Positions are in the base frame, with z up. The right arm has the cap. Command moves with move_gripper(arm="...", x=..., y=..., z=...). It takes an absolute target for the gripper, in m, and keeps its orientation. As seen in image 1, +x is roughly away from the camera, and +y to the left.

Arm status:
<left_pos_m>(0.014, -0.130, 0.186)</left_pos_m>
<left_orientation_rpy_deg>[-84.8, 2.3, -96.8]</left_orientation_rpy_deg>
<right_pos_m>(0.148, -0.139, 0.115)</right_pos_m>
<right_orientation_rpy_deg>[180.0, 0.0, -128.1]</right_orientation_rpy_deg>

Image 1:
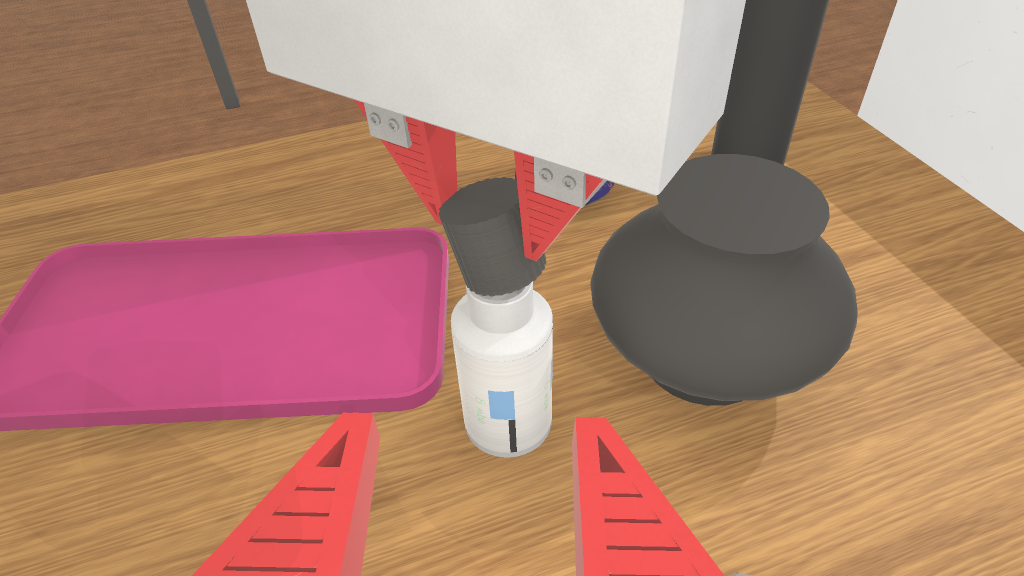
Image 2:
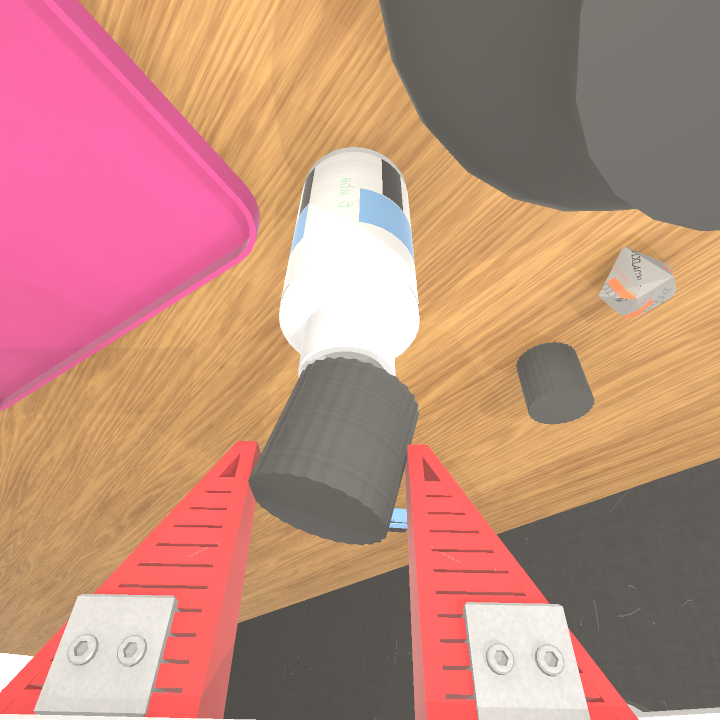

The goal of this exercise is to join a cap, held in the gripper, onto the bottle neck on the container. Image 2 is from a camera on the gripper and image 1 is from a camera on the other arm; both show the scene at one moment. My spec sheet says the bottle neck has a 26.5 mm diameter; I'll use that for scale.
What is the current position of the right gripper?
(0.148, -0.139, 0.115)
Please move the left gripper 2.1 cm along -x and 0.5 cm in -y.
move_gripper(arm="left", x=-0.007, y=-0.135, z=0.186)
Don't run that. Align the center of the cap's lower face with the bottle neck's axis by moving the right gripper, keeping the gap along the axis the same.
move_gripper(arm="right", x=0.150, y=-0.136, z=0.115)
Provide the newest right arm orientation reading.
[180.0, 0.0, -128.1]
